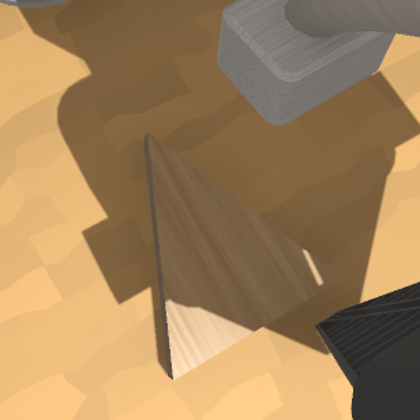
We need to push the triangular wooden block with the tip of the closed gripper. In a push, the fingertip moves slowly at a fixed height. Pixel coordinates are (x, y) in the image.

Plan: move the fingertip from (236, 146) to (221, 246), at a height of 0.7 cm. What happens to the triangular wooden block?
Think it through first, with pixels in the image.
In the image, it goes mostly down.
The center of mass is at (215, 258).
The push's line passes through the center of mass.
Pushing down, through the center of mass, slides it with almost no turn.
Answer: It slides along with almost no turn.
